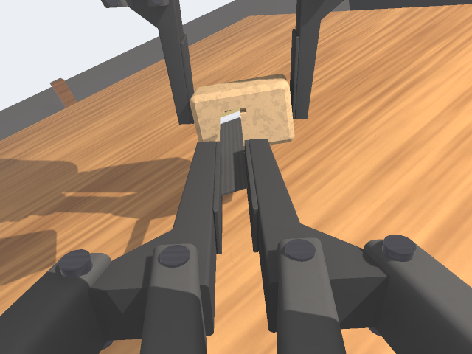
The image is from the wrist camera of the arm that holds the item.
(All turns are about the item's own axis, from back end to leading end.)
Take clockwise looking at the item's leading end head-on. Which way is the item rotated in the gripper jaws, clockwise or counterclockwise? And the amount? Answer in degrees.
Clockwise, 17.8°
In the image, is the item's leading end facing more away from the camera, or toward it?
Away
